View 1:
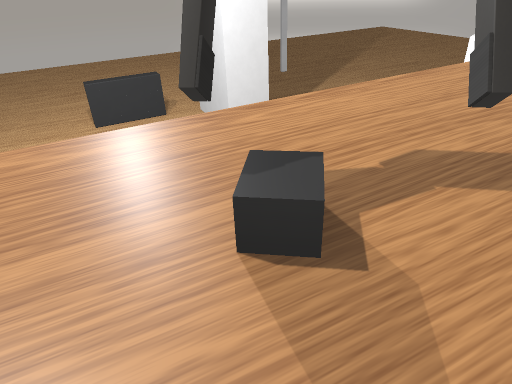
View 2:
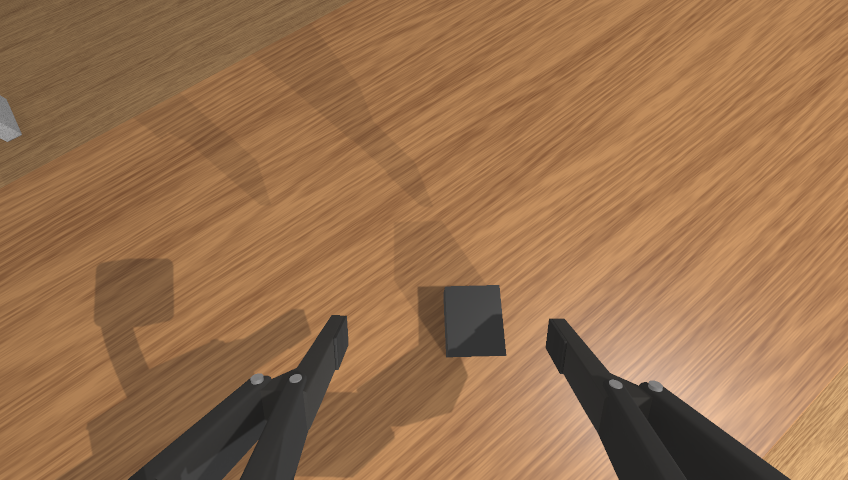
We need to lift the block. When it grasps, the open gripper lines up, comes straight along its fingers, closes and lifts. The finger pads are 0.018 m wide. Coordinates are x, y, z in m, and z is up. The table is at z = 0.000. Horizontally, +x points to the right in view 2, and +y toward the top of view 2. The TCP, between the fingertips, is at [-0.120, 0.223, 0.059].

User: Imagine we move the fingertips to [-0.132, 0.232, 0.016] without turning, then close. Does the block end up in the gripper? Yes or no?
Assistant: Yes
